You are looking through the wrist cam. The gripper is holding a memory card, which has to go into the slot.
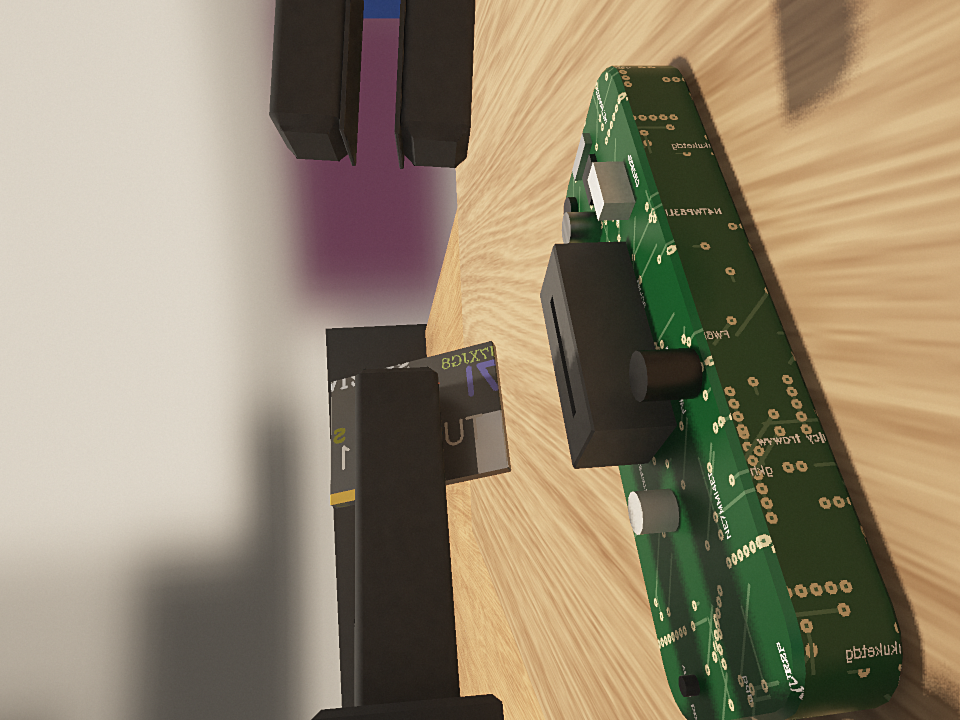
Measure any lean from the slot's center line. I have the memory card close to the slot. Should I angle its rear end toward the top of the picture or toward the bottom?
Top

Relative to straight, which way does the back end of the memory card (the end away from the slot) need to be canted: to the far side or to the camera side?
Camera side

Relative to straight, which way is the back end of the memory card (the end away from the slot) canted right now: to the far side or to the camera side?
Far side

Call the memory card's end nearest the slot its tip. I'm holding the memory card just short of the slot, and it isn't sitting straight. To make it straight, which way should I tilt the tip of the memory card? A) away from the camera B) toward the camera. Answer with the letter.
A

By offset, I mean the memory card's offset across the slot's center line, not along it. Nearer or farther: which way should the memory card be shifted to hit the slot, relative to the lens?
Farther

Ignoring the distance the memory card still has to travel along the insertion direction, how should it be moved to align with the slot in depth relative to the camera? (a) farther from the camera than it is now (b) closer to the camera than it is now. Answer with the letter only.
a

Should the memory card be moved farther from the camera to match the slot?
Yes

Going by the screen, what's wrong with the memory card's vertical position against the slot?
It's low
